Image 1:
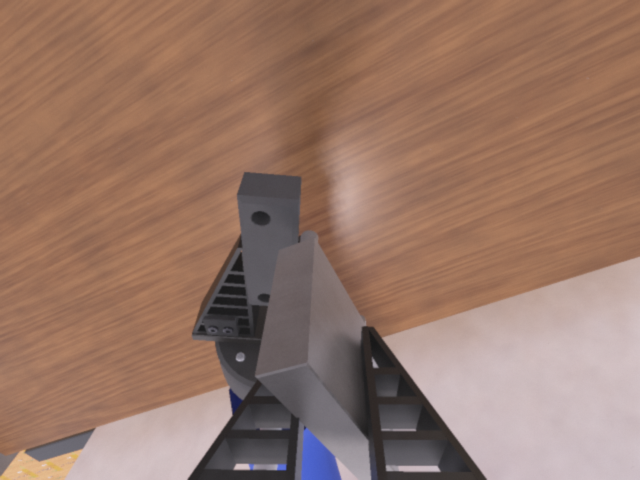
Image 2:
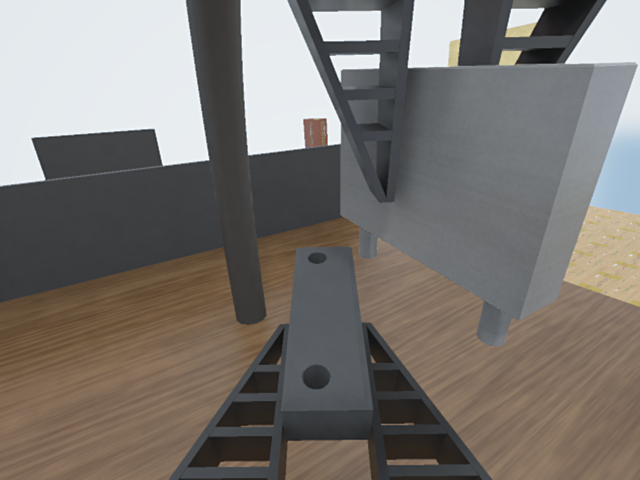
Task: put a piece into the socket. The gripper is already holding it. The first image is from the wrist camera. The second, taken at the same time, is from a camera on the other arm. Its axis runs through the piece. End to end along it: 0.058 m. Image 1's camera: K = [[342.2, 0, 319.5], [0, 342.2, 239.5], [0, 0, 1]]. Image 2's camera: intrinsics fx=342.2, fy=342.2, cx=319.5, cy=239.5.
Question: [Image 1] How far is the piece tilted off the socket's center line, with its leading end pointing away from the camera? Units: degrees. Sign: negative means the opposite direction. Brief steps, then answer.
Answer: If it were straight, the piece would be seen about 51° from end-on
It's seen about 43° from end-on
Its tail end leans 51 - 43 = 8° closer to the camera, so its leading end points farther from the camera
Answer: 8
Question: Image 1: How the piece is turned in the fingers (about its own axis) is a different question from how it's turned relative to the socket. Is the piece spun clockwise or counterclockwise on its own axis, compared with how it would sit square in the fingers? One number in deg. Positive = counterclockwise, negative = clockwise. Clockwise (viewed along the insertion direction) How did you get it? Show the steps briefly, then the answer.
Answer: Across its leading end, its midline runs from [329, 283] to [343, 279]
Square in the fingers, that would run from [328, 281] to [343, 281]
So it's rolled about 23° counterclockwise
Answer: 23
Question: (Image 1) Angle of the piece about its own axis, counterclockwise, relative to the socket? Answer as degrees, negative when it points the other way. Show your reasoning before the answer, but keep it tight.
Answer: Across its leading end, its midline runs from [329, 283] to [343, 279]
Matched to the socket, that would run from [328, 280] to [343, 282]
So it's rolled about 30° counterclockwise
Answer: 30
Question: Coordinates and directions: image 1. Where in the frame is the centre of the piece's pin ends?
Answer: [336, 281]
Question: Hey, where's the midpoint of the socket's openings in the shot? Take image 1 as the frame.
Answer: [263, 263]
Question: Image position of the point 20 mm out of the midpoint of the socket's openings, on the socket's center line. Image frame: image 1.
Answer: [255, 304]
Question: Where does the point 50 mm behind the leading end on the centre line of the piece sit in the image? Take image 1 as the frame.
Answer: [339, 406]
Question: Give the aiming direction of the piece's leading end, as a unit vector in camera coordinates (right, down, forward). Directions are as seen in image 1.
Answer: [0.02, -0.59, 0.80]
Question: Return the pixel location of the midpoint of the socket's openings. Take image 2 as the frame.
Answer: [317, 305]
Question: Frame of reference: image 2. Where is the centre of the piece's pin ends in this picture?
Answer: [417, 289]
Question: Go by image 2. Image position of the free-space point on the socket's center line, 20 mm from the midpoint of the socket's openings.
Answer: [315, 252]
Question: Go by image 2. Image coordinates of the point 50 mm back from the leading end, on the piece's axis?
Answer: [440, 105]
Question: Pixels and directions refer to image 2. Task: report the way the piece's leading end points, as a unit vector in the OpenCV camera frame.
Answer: [0.03, 0.89, 0.45]
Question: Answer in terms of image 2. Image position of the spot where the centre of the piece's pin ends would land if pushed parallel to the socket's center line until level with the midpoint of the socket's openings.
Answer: [414, 304]
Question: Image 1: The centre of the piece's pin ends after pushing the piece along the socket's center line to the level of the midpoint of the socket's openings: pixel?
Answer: [336, 269]
